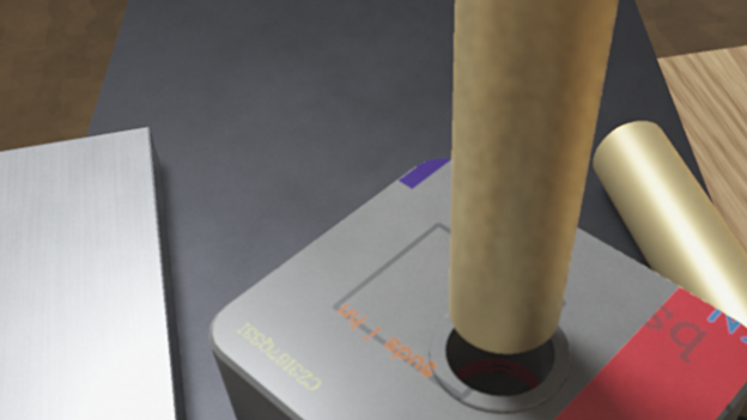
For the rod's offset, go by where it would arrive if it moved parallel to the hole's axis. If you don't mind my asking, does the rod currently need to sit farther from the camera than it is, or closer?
closer
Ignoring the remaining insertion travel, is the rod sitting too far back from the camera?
Yes.
